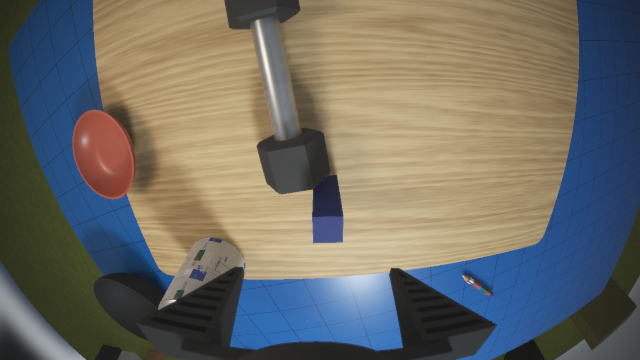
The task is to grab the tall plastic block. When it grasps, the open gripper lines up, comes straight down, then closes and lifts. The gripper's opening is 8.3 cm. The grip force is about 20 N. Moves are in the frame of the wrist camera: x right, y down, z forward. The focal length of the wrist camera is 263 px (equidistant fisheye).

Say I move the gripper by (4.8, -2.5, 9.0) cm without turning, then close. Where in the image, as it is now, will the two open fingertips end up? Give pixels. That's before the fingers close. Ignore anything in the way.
(325, 210) and (415, 209)

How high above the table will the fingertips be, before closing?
4.5 cm

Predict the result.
A finger hits the tall plastic block on the way in.

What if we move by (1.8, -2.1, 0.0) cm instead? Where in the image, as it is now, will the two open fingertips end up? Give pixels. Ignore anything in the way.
(273, 236) and (421, 235)

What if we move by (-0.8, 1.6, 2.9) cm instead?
(245, 277) and (366, 279)
